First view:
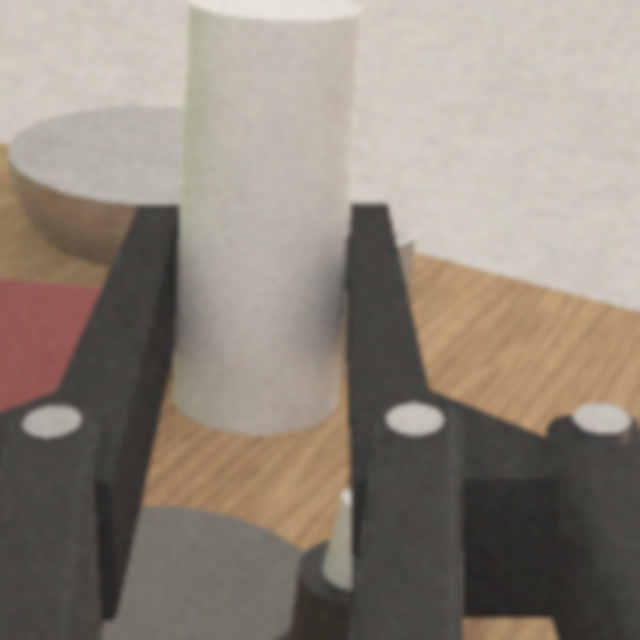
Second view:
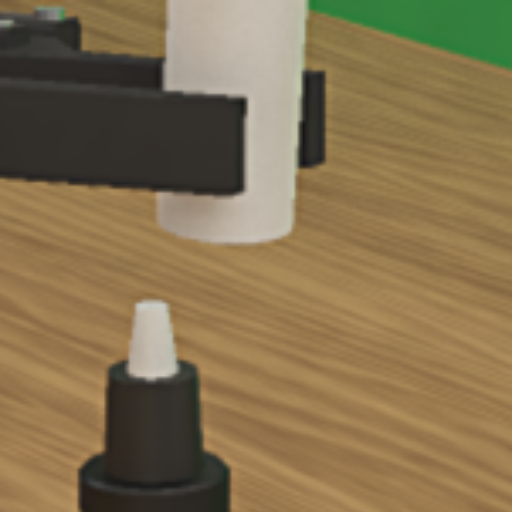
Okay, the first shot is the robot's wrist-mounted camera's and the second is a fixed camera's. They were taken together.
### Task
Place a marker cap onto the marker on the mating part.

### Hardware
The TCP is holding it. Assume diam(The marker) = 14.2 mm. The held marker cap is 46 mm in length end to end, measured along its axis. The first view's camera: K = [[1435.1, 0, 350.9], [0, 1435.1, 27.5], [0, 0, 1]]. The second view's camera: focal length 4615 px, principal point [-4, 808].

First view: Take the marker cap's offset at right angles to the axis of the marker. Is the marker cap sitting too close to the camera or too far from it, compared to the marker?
Too far
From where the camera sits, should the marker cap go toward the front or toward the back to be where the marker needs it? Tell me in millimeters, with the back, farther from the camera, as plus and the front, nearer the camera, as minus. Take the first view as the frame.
-4.4 mm
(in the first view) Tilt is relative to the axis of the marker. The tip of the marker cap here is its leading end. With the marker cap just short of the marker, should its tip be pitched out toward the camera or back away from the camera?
Back away from the camera
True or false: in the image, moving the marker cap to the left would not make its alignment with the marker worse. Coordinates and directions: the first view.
False
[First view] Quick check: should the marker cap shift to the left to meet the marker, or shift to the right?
It should shift to the right.
